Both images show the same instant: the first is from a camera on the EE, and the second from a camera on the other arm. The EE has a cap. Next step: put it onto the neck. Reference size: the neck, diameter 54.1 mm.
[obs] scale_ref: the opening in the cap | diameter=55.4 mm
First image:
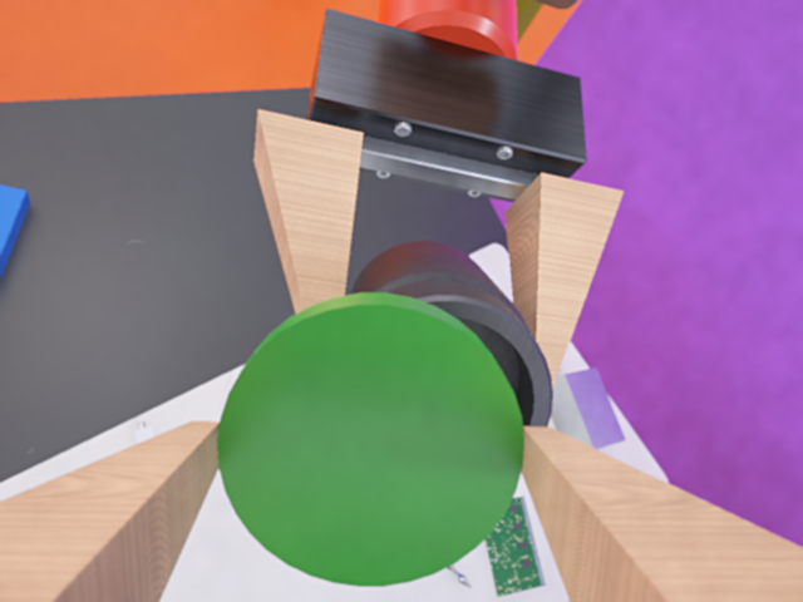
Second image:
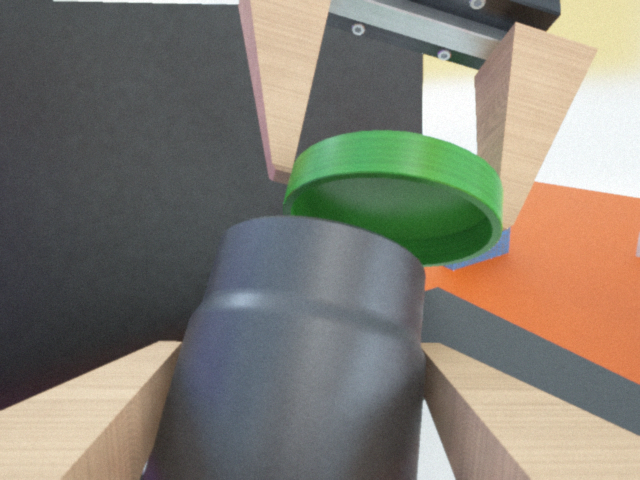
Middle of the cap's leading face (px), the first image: [372, 429]
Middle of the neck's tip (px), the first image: [443, 405]
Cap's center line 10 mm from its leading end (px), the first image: [372, 450]
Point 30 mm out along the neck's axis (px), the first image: [458, 471]
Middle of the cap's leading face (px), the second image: [387, 229]
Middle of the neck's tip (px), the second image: [322, 262]
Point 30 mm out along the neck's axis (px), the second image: [339, 168]
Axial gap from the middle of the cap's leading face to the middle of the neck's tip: 14.2 mm
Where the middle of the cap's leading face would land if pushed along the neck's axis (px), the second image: [381, 276]
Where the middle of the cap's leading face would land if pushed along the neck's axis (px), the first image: [374, 401]

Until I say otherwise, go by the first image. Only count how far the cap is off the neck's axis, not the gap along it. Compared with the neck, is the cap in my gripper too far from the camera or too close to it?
It's too close to the camera.

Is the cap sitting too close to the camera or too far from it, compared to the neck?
Too close

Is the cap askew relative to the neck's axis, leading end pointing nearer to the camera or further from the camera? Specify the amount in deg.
2° further

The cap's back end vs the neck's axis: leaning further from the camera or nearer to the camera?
Nearer

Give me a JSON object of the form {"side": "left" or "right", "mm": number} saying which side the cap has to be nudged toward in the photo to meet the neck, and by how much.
{"side": "right", "mm": 16.4}

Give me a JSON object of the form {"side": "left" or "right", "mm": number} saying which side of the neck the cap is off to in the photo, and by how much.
{"side": "left", "mm": 16.4}

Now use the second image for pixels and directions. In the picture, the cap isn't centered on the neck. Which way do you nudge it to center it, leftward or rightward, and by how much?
Leftward, 16.3 mm

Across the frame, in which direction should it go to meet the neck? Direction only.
left

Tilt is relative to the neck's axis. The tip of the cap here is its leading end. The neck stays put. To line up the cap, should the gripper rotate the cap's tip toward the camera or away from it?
Rotate the tip 2° toward the camera.

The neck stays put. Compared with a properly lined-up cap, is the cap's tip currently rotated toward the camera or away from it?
The tip is rotated 2° away from the camera.
